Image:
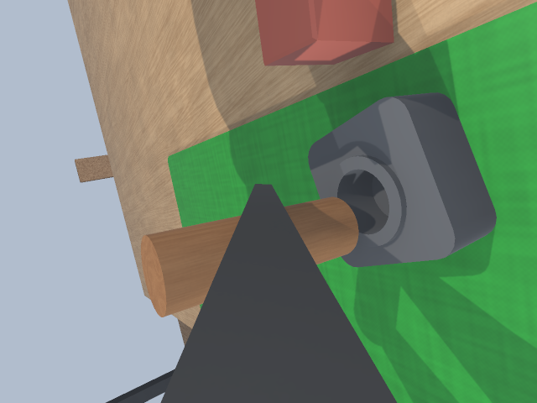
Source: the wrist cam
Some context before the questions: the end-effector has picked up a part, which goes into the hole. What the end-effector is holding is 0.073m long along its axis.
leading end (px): (335, 226)
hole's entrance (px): (361, 202)
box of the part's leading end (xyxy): [315, 197, 358, 255]
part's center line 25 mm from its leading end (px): (286, 239)
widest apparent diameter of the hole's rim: 67 px
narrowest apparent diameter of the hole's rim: 49 px
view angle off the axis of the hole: 44.6°
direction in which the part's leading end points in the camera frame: [0.83, -0.15, 0.54]
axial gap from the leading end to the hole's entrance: 3 mm
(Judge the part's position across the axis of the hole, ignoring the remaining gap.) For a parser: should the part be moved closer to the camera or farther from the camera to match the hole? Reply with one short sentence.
It should be moved closer to the camera.
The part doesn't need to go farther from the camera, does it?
No, it doesn't.
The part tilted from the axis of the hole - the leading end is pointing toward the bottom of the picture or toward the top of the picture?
down
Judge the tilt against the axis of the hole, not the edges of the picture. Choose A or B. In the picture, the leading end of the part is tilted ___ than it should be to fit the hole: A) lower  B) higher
A
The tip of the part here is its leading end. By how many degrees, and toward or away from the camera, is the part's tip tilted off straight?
2.6 degrees, away from the camera.
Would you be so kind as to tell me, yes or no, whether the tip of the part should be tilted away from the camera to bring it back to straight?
No
